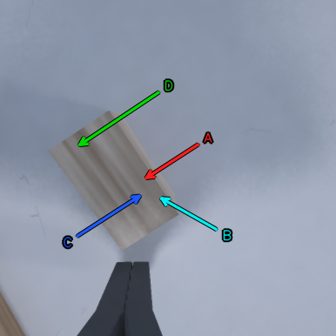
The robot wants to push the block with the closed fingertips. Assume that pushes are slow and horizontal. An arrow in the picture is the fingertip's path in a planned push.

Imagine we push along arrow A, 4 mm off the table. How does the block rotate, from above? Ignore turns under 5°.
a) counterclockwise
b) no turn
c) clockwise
c
